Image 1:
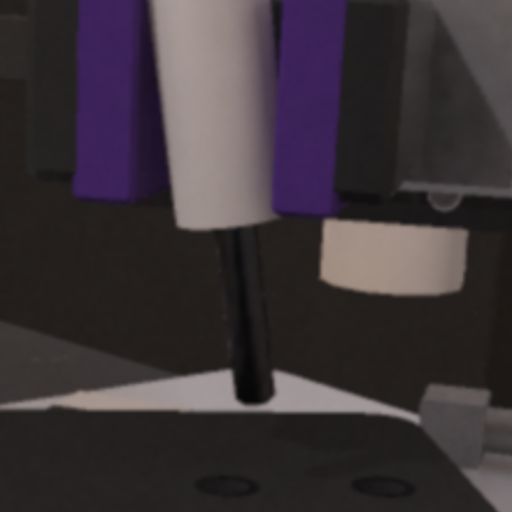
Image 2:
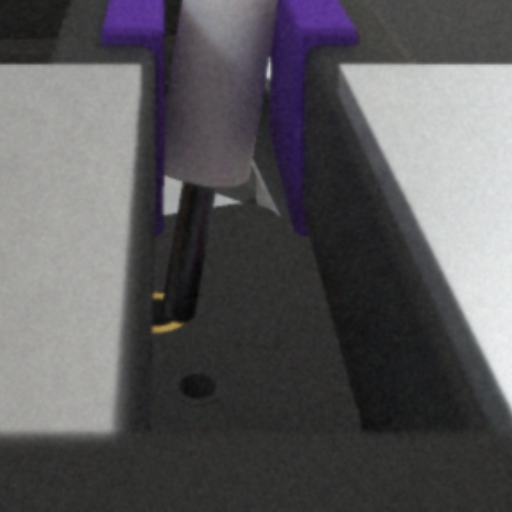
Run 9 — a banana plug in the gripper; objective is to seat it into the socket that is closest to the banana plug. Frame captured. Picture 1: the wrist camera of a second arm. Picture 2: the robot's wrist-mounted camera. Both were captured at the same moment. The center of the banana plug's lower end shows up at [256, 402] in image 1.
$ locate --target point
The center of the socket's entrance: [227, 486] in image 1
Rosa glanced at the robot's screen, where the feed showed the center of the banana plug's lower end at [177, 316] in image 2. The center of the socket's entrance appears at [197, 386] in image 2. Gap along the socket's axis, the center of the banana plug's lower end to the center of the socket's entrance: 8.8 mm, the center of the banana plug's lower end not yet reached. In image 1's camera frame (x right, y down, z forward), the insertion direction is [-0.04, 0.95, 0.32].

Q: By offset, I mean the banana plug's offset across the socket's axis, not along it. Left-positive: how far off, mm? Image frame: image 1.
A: -2 mm

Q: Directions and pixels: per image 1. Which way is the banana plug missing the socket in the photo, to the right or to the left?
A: It's missing it to the right.

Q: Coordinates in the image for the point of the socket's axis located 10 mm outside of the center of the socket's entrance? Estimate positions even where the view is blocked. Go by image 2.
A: [197, 306]

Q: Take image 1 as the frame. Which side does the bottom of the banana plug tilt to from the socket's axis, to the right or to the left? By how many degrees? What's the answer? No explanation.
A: right, 9.6°

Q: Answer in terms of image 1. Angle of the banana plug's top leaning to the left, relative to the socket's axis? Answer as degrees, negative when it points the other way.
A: 9.6

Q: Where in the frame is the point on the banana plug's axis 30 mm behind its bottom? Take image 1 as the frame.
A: [218, 84]

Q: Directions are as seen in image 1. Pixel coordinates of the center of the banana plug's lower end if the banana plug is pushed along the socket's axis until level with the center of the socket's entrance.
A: [251, 488]

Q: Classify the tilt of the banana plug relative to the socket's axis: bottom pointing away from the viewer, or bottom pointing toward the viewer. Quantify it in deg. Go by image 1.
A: away, 1.4°

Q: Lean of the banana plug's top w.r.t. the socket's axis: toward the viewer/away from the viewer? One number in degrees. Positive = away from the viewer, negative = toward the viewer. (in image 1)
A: -1.4

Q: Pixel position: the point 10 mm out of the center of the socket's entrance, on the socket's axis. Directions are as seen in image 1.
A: [232, 388]

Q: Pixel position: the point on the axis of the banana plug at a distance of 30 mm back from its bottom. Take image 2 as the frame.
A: [219, 65]

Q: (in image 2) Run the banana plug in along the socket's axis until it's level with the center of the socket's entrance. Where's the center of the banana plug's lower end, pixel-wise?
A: [177, 387]

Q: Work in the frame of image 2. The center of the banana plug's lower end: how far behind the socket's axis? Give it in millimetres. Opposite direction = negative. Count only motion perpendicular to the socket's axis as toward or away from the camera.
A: 0
